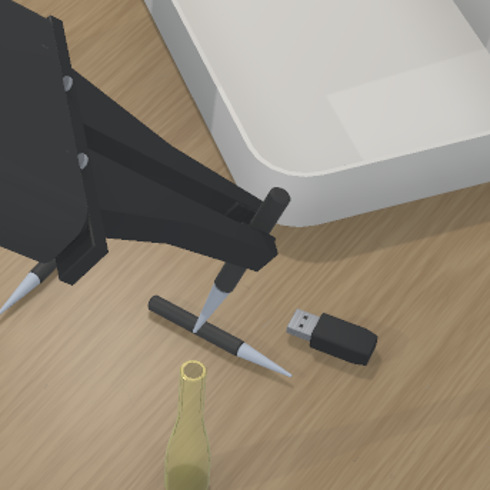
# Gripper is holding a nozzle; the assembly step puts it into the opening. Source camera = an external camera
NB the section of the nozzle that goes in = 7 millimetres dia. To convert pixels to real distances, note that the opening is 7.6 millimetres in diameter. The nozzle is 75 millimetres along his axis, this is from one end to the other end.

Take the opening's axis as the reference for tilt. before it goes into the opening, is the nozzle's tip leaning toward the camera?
yes
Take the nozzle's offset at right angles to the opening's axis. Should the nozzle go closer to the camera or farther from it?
Closer
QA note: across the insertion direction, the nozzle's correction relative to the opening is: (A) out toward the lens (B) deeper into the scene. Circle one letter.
A
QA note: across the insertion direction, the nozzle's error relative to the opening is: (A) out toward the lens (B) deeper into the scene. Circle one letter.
B
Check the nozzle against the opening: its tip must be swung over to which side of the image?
Right
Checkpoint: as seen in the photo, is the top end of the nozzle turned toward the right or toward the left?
right
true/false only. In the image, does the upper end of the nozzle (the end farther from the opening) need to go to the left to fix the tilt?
true
